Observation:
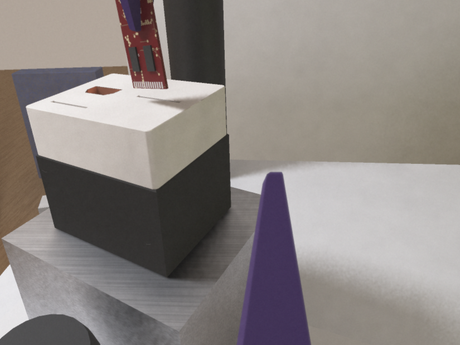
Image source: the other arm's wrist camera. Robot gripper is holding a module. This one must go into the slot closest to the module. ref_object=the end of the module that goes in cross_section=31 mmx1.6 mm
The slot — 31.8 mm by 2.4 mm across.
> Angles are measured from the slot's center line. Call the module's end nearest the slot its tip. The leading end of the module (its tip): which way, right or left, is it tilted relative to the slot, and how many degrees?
Right, 4°

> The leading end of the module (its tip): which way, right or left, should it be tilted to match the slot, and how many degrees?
Left, 4°

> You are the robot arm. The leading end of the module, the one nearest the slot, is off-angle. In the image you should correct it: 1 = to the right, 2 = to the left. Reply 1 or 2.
2

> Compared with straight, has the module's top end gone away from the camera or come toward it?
Away

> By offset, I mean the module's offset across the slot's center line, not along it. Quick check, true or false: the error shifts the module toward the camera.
True

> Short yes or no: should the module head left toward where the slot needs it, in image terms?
No

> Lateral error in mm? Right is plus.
-4.1 mm
